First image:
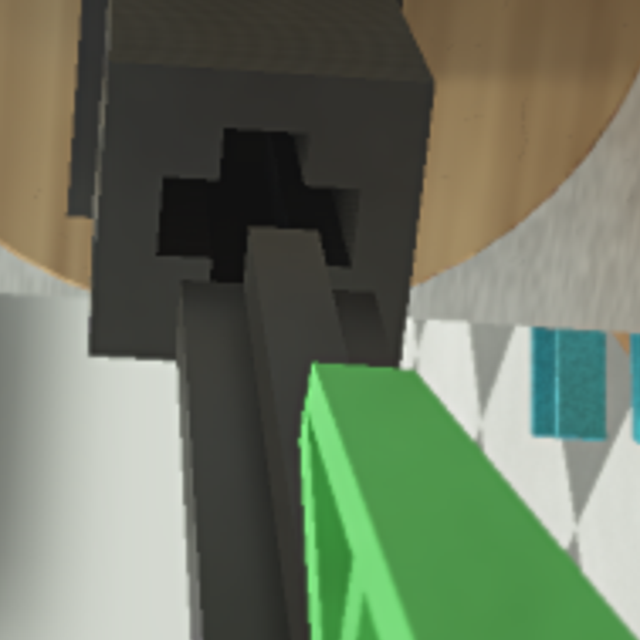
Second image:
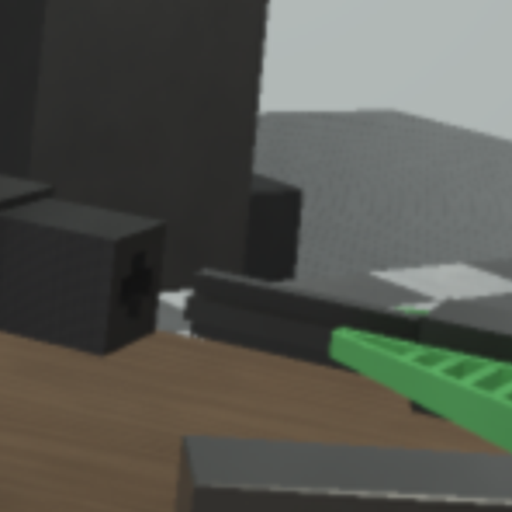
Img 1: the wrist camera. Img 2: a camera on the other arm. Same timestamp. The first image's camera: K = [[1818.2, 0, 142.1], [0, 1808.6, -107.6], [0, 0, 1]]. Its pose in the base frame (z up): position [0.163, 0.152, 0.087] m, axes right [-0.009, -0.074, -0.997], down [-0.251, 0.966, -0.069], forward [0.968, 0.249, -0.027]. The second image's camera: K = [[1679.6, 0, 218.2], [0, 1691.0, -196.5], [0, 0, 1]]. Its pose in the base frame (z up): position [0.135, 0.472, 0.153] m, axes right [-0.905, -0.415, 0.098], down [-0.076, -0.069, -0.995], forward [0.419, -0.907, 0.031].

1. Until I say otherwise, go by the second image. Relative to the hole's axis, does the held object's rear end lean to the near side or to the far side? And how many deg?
0°

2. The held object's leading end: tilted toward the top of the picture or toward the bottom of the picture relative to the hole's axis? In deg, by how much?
0°
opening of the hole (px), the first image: x=258, y=222
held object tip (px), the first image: x=274, y=317
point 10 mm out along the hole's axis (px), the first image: x=270, y=296
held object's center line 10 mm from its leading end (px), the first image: x=289, y=410
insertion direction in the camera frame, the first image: [-0.01, -0.25, 0.97]
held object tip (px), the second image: x=197, y=301
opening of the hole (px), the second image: x=136, y=287
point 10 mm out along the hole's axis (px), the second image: x=186, y=298
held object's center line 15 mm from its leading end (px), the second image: x=276, y=319
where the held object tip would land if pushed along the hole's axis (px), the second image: x=135, y=288
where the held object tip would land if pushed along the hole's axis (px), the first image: x=259, y=224
